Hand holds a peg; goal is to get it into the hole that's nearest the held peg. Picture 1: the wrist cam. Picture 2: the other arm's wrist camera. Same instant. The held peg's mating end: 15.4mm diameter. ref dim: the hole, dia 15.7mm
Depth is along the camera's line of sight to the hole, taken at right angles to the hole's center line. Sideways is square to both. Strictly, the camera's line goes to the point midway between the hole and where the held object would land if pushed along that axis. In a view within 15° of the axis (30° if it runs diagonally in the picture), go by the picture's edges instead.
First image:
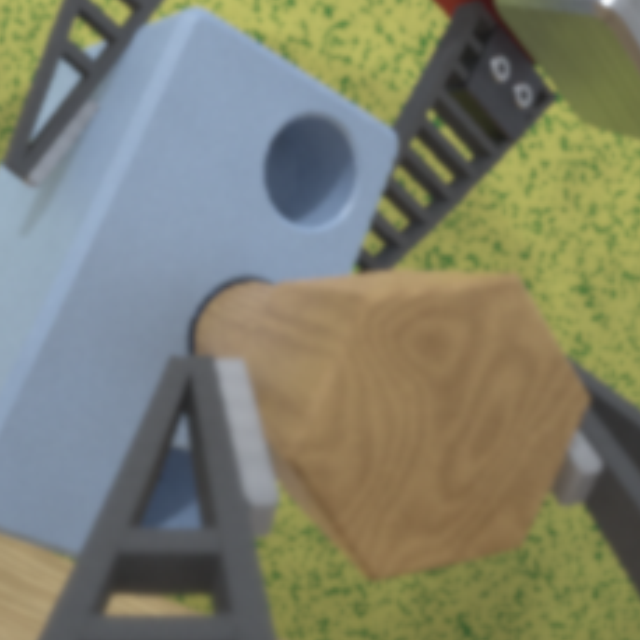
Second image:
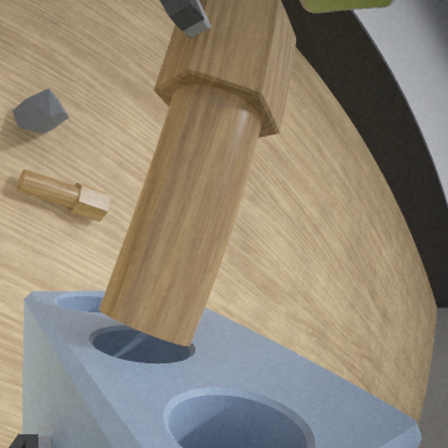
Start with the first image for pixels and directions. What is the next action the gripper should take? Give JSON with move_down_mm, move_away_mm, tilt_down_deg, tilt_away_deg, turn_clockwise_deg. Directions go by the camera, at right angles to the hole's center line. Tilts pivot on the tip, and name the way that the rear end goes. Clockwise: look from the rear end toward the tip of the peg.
{"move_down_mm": 0.1, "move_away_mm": 0.0, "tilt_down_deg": -1, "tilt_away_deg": 18, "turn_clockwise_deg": 0}
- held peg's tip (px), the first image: [252, 340]
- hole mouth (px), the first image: [243, 337]
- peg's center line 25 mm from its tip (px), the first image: [304, 364]
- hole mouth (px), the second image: [142, 341]
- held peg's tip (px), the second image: [144, 326]
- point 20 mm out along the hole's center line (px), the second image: [154, 212]
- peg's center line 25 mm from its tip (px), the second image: [197, 177]
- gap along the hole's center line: 3 mm
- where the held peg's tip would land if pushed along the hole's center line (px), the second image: [142, 342]
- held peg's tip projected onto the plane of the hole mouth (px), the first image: [243, 336]
